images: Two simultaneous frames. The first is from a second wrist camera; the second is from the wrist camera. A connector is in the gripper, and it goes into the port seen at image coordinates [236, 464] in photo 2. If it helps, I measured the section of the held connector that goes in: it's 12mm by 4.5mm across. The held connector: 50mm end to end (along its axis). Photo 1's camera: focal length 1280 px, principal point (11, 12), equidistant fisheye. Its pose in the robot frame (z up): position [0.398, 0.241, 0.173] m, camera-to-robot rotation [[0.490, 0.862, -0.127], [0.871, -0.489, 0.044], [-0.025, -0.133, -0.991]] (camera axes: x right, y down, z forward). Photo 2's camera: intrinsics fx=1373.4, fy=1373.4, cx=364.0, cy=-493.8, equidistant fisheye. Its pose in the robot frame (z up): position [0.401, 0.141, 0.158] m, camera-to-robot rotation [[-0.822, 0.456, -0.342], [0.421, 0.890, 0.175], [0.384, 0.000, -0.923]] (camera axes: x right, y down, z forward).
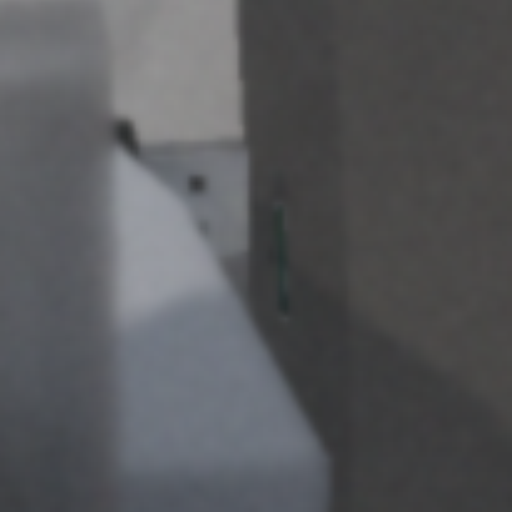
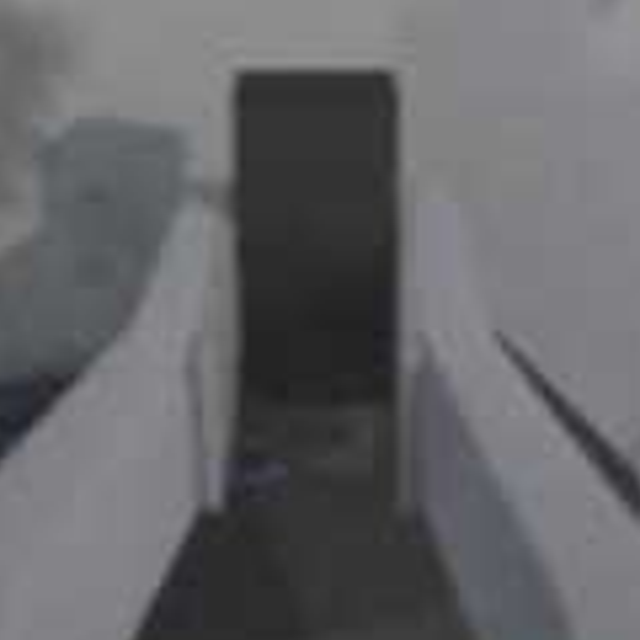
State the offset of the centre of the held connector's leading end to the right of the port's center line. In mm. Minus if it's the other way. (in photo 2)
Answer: 10.0

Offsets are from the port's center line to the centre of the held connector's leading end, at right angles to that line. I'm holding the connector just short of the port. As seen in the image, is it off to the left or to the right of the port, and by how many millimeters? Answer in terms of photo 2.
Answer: To the right, 10.0 mm

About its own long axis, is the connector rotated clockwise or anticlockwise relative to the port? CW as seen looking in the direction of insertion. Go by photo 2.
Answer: clockwise

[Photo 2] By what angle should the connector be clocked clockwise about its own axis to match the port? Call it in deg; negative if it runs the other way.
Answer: -23
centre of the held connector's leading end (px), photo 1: (247, 196)
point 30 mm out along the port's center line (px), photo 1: (21, 274)
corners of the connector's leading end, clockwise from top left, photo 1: (244, 136), (251, 152), (249, 255), (242, 238)
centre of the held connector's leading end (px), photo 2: (321, 460)
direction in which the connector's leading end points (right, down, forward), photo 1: [1.00, -0.04, -0.02]

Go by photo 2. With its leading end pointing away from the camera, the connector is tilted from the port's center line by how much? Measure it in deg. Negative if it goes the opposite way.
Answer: 0

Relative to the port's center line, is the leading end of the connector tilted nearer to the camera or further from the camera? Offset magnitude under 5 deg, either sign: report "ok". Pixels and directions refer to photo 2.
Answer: ok
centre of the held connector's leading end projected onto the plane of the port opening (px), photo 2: (321, 491)
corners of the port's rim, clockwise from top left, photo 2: (179, 461), (279, 442), (293, 465), (191, 486)
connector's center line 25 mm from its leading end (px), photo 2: (318, 290)
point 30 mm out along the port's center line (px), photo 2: (226, 266)
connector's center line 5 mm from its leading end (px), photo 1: (201, 199)

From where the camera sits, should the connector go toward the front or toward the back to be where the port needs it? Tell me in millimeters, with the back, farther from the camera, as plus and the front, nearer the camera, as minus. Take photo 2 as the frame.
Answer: +5.7 mm
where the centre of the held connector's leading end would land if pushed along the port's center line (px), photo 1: (293, 193)
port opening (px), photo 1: (282, 260)

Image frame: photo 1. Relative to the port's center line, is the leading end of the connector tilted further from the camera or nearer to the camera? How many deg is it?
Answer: 0 deg
